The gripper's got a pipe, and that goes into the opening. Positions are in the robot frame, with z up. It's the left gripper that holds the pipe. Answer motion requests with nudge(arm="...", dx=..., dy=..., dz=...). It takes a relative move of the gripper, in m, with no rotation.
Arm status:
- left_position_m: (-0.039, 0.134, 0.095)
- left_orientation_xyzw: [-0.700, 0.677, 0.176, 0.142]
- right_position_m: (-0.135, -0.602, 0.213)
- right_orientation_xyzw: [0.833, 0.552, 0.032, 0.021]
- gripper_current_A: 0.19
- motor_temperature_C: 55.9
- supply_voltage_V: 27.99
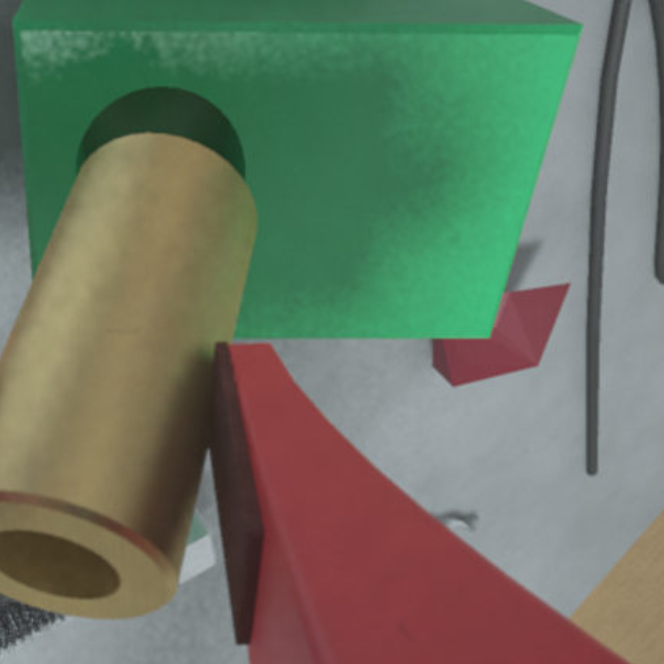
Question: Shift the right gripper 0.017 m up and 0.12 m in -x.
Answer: nudge(arm="right", dx=-0.120, dy=0.000, dz=0.017)
